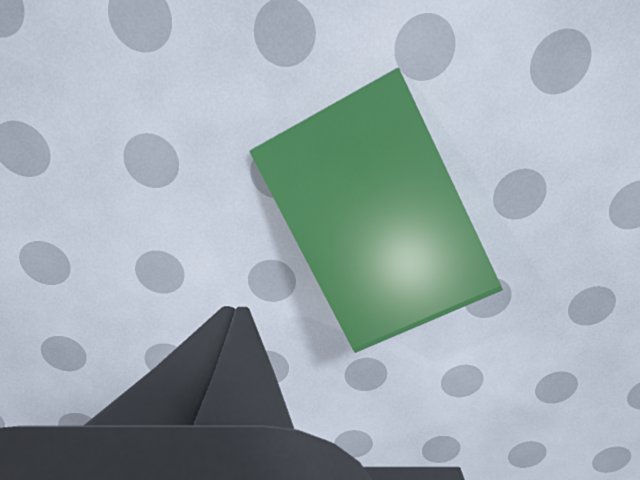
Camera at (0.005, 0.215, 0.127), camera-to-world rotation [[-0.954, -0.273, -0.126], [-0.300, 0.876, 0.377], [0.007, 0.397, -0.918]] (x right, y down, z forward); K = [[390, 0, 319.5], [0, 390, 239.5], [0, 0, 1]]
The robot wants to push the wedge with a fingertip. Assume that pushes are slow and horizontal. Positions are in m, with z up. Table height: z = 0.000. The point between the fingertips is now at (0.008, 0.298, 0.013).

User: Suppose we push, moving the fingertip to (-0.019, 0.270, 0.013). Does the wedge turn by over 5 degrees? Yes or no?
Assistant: No

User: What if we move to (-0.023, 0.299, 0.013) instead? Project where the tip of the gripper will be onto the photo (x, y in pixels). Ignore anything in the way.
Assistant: (321, 339)

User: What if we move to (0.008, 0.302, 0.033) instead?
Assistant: (220, 363)
